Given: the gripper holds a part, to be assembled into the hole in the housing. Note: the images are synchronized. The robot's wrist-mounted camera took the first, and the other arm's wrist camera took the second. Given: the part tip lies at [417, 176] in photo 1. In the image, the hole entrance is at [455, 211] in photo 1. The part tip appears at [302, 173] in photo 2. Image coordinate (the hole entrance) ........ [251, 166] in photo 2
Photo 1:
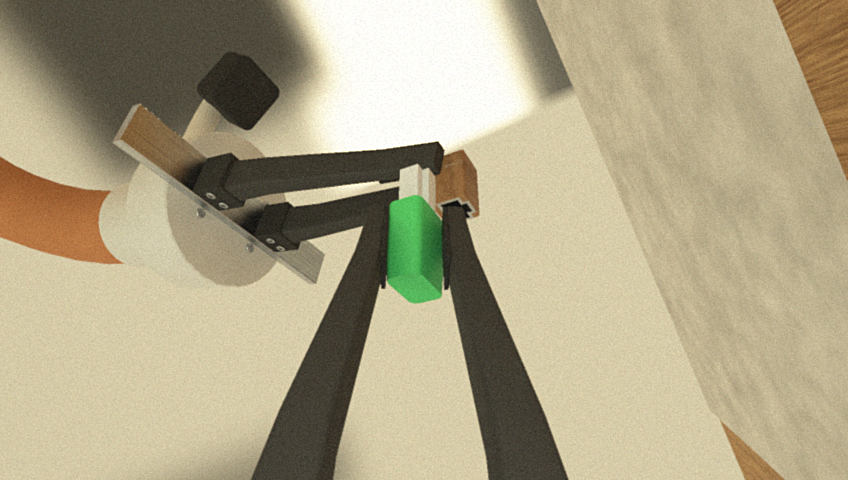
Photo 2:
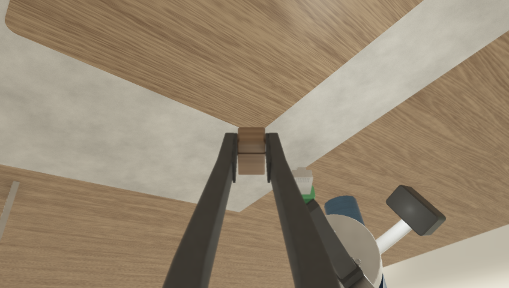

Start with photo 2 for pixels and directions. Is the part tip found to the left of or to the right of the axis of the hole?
right
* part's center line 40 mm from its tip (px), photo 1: [415, 280]
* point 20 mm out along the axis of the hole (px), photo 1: [457, 255]
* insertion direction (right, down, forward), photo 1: [0.01, -0.83, 0.56]
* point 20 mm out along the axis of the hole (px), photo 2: [251, 189]
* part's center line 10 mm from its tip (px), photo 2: [300, 185]
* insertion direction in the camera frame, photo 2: [0.00, -0.76, -0.65]
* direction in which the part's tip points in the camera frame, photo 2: [0.00, -0.76, -0.65]
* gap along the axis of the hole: 5.2 mm
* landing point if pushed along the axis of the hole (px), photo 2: [303, 167]
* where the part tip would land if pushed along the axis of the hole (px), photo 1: [417, 165]
